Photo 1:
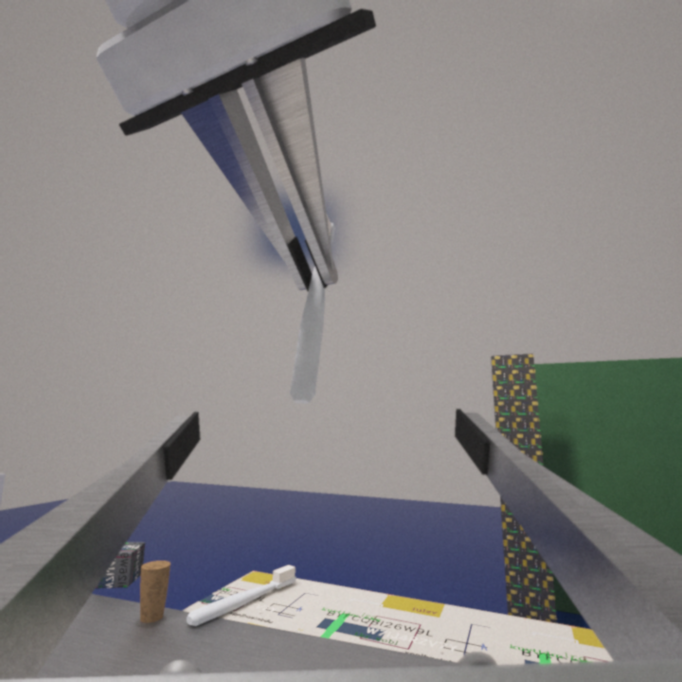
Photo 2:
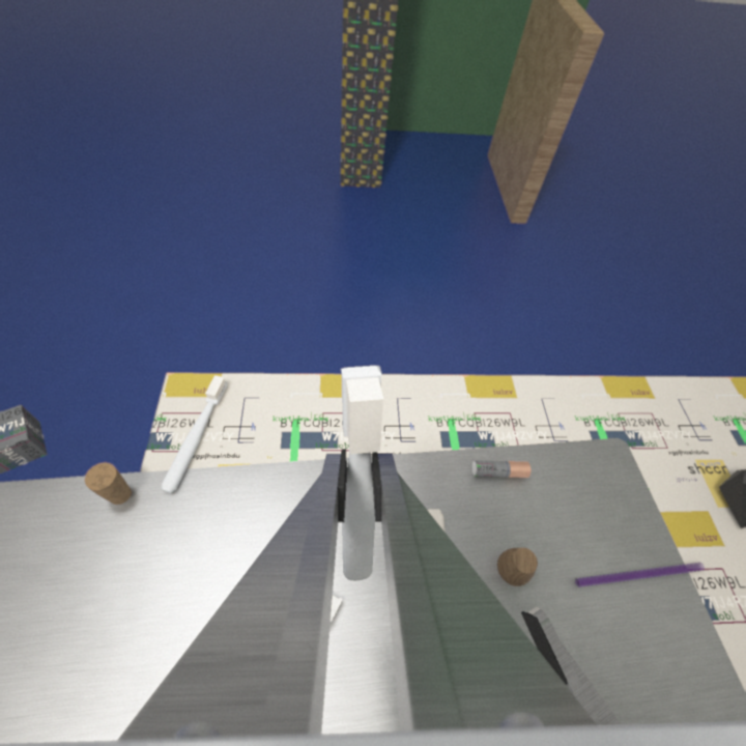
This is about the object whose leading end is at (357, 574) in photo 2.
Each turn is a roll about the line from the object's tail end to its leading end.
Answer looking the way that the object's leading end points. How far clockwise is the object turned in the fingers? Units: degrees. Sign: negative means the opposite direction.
-7
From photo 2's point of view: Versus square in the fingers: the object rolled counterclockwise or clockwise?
counterclockwise
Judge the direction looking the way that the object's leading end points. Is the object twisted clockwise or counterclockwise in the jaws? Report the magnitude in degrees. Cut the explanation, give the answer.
counterclockwise, 7°
